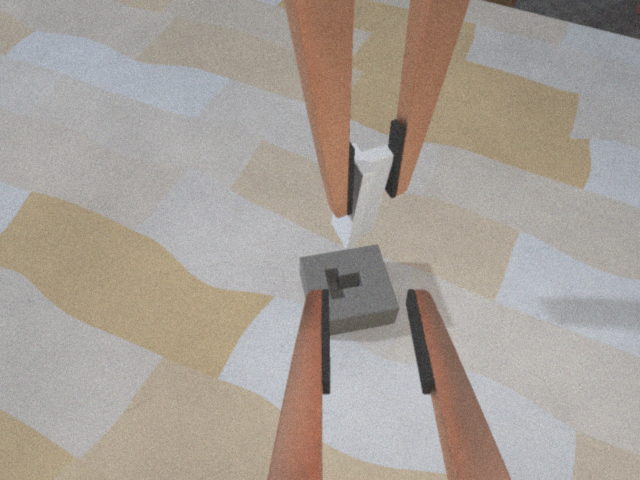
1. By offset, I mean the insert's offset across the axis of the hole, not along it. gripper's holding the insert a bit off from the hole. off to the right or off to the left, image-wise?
to the right
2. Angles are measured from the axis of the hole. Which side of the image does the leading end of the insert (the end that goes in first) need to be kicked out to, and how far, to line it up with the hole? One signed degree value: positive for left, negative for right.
-3°
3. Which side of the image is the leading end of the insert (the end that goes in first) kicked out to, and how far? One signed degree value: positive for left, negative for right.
3°
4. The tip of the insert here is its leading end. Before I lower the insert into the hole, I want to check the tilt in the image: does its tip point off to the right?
No
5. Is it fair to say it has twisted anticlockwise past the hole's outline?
Yes
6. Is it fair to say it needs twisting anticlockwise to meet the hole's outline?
No
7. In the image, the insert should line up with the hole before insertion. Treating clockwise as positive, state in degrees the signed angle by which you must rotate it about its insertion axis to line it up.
+13°
